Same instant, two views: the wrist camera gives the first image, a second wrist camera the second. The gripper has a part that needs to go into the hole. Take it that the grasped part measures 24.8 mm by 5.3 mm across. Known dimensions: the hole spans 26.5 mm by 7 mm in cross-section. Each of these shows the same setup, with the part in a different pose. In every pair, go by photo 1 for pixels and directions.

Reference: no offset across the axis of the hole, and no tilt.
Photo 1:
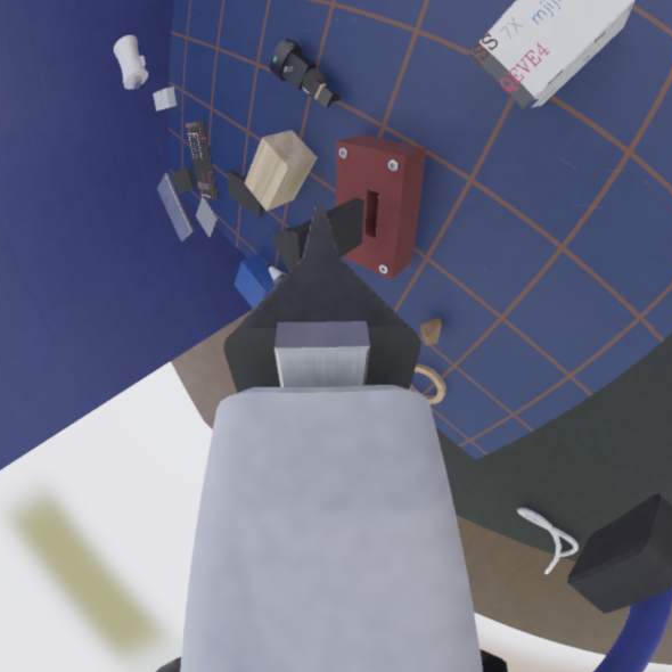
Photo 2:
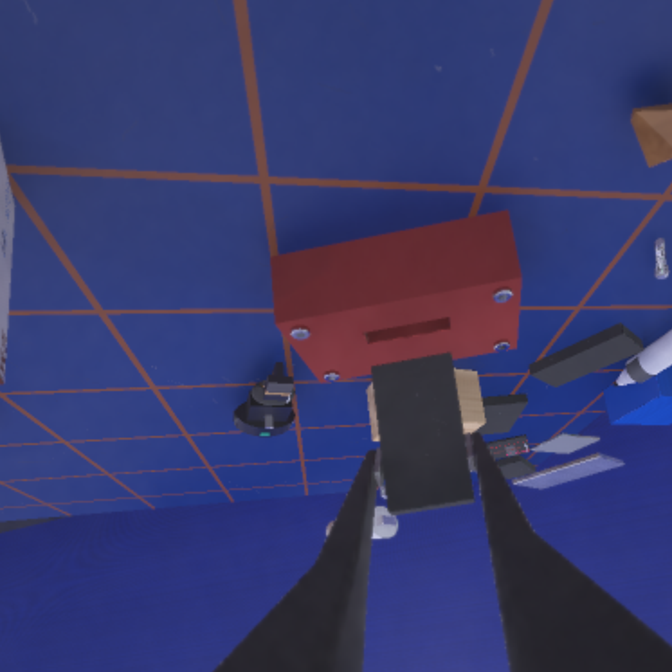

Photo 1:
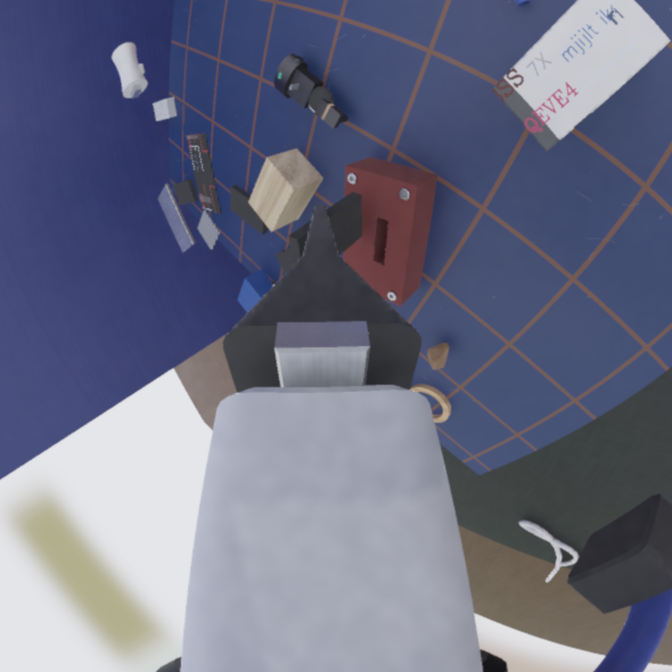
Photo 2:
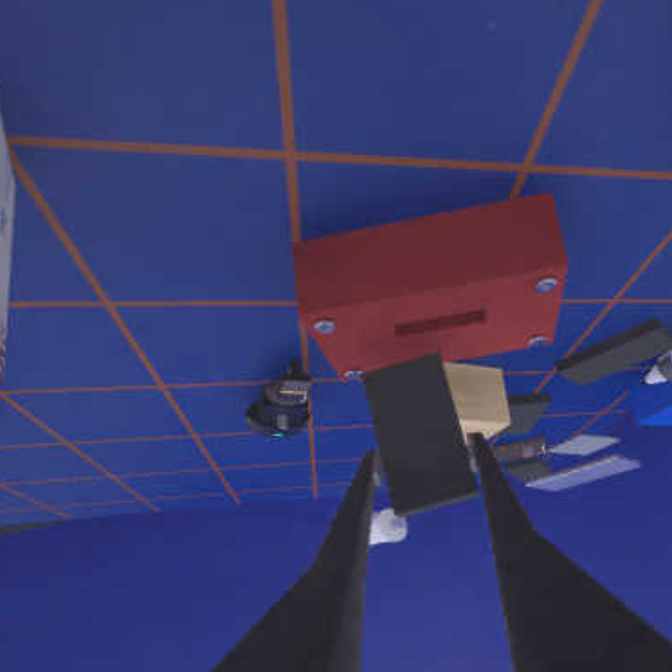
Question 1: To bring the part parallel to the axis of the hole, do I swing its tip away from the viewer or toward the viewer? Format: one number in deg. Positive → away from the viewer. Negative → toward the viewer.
3

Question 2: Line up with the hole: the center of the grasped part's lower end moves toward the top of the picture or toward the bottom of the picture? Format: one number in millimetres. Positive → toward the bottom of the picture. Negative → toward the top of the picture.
18.0

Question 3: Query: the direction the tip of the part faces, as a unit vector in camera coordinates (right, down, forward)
[0.62, -0.53, 0.58]

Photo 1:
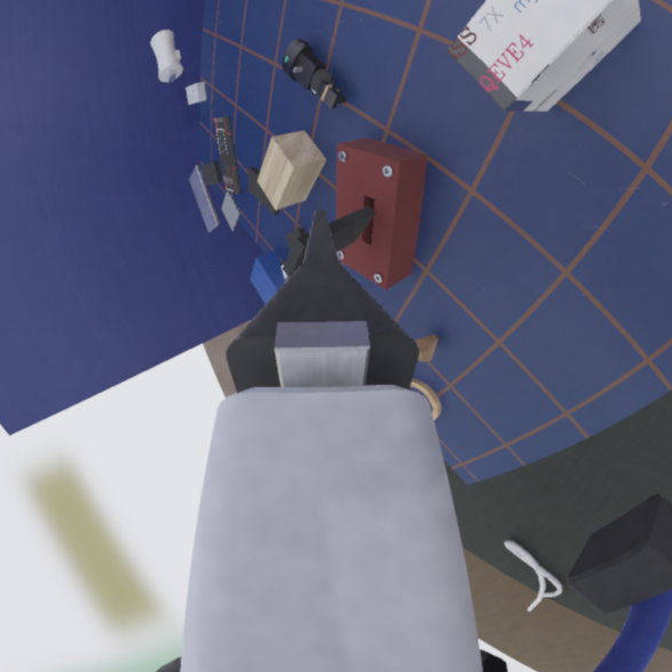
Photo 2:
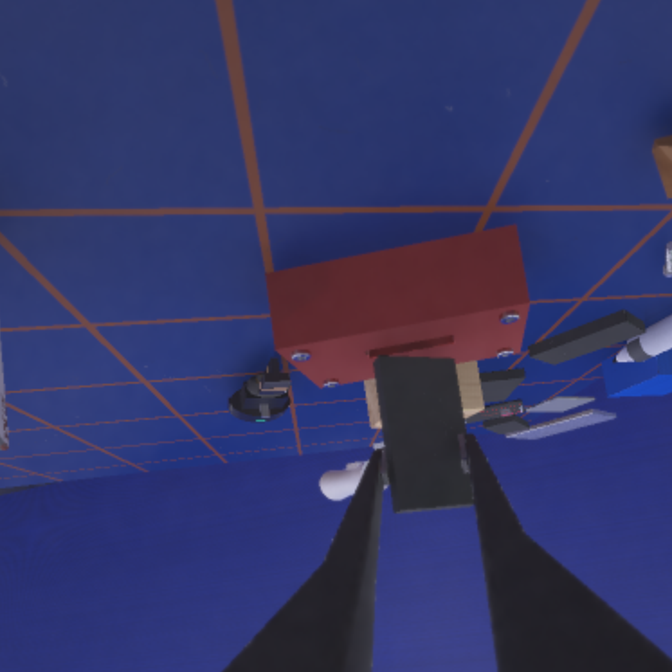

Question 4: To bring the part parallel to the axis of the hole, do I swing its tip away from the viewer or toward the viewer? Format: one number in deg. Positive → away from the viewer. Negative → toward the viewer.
-3

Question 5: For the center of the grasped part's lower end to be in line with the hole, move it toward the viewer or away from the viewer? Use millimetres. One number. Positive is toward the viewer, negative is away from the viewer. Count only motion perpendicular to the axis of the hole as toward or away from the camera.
0.3

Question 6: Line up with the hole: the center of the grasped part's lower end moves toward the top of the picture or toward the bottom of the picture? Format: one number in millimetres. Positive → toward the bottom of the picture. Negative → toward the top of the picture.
-0.5

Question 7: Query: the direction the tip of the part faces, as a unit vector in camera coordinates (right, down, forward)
[0.71, -0.39, 0.58]

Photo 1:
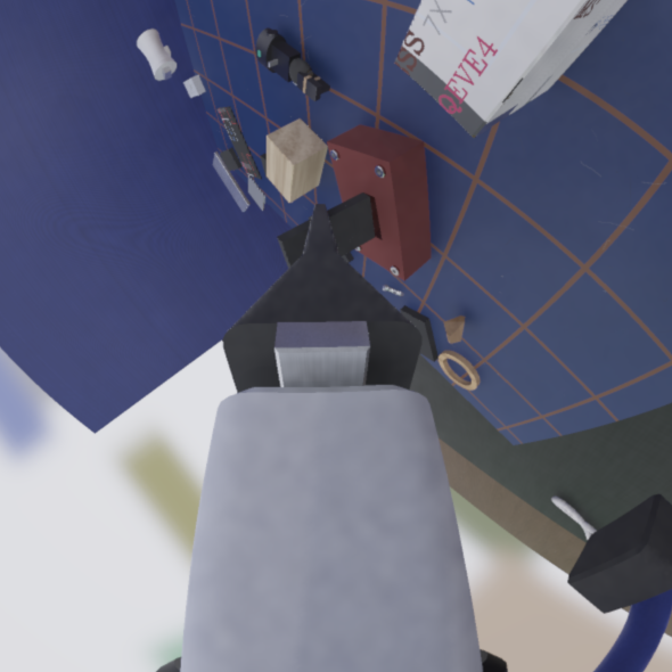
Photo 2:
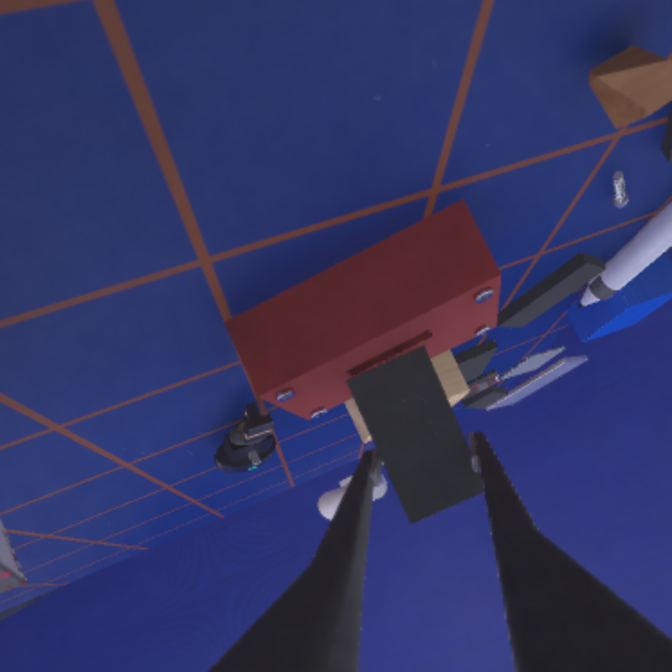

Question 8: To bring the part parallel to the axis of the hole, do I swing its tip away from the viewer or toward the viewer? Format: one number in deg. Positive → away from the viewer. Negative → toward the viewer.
4

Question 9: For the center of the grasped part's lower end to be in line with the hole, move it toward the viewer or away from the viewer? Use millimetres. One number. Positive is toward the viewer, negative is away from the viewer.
-1.7

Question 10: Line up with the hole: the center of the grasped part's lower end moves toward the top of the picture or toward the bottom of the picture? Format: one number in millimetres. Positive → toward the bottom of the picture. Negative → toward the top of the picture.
1.9

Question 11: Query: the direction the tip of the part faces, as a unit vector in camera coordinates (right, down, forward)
[0.84, -0.48, 0.27]

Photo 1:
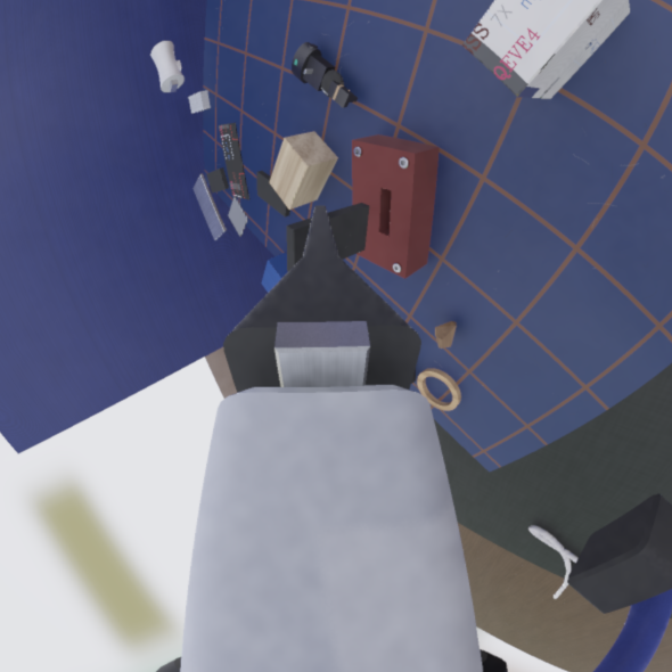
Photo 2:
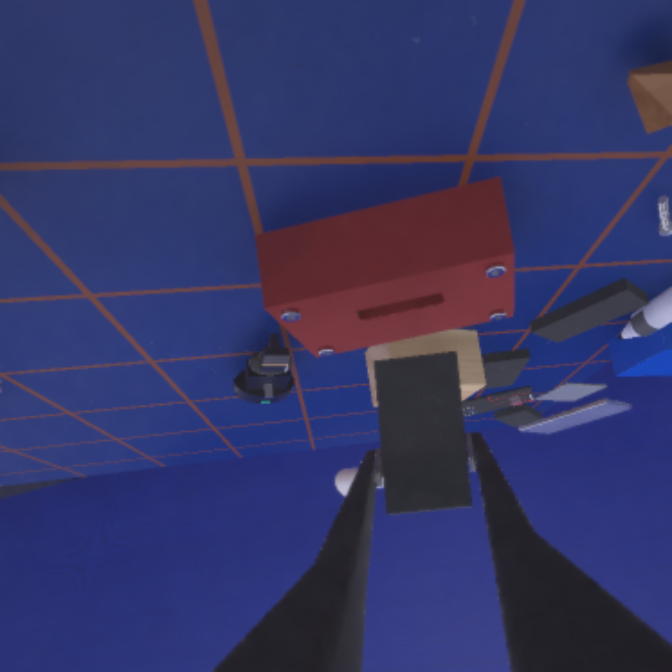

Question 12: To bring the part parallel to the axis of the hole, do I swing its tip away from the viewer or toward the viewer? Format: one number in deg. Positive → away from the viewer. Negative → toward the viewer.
-2

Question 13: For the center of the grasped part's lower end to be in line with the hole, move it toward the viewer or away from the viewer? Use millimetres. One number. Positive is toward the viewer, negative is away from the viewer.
1.1

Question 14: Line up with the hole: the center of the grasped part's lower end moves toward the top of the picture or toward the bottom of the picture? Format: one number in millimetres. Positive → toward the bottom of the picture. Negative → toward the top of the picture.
-2.2

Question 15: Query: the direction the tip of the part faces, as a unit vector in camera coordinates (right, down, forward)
[0.75, -0.32, 0.58]

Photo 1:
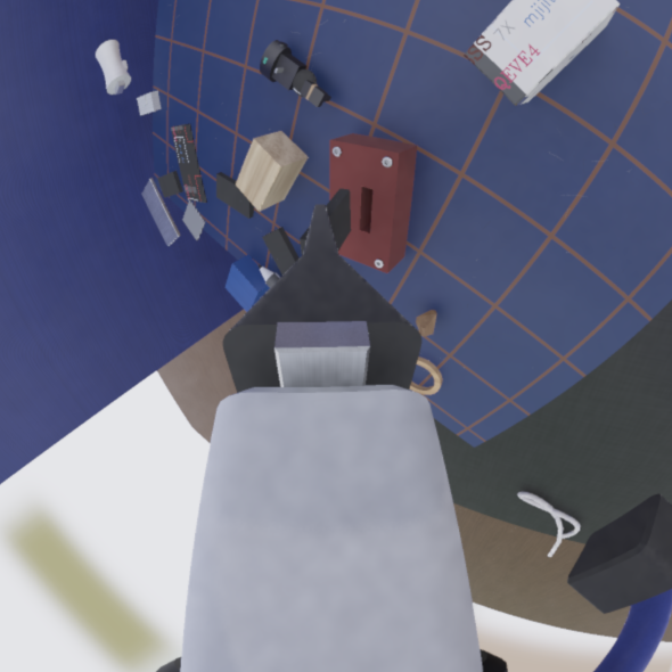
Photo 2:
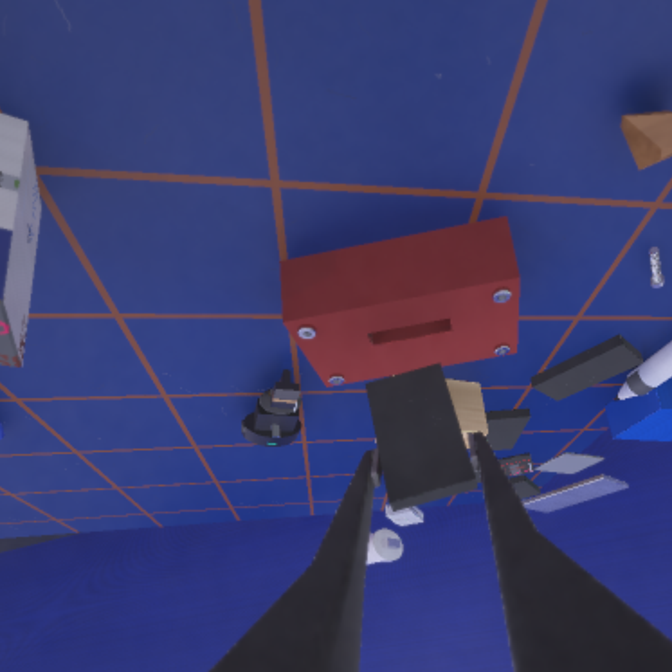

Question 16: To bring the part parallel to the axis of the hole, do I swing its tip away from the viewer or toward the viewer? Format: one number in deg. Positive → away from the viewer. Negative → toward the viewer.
-6

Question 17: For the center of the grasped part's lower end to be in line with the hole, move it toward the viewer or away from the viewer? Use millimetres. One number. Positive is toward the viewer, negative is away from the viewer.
0.1

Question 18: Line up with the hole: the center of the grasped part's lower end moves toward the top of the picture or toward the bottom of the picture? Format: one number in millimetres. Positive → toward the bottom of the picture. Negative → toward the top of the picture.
5.8

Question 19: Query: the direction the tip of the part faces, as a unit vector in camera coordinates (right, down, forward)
[0.38, -0.61, 0.69]
